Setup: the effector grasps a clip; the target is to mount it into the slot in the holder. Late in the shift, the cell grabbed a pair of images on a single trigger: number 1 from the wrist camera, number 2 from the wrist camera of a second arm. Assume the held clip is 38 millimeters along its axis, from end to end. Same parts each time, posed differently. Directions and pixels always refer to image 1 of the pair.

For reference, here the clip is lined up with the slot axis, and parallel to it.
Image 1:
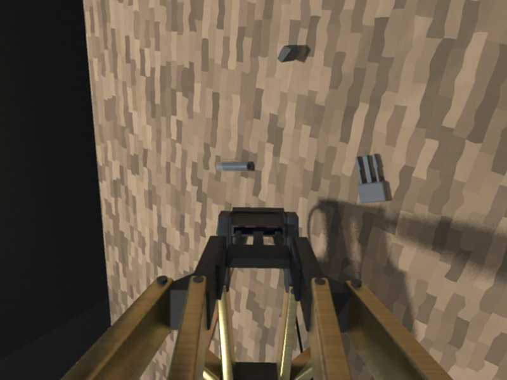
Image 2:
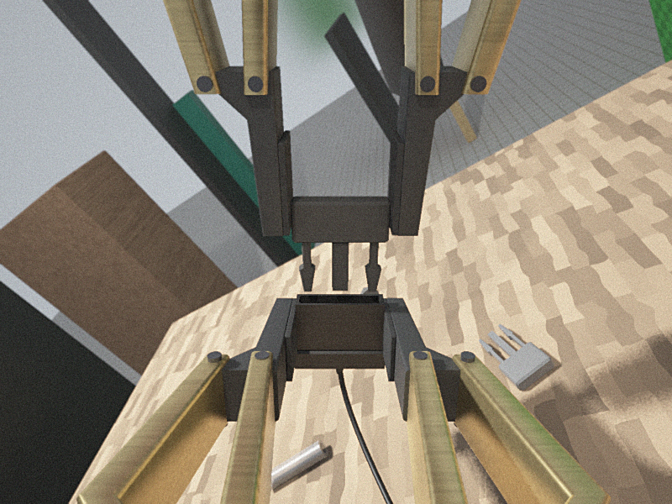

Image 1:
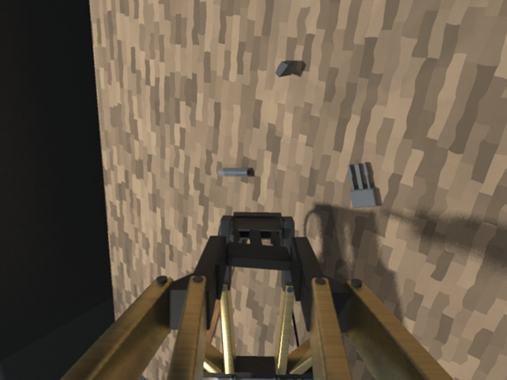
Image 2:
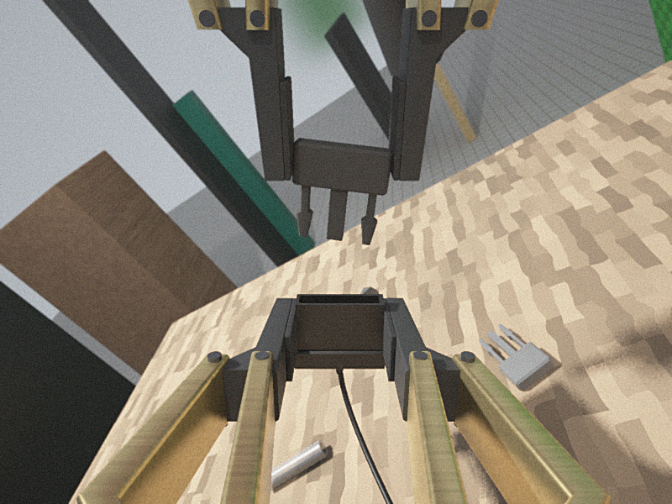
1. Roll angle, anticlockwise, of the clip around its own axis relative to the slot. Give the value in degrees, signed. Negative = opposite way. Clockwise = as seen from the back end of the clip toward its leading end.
-7
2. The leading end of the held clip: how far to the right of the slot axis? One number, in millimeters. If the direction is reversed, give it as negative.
-2
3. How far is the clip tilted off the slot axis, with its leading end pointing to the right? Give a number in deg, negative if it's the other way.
-5
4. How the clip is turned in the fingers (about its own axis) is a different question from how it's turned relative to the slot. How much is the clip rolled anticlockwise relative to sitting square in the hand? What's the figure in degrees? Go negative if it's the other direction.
-7
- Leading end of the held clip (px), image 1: (254,232)
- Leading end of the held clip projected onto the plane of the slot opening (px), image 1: (254,220)
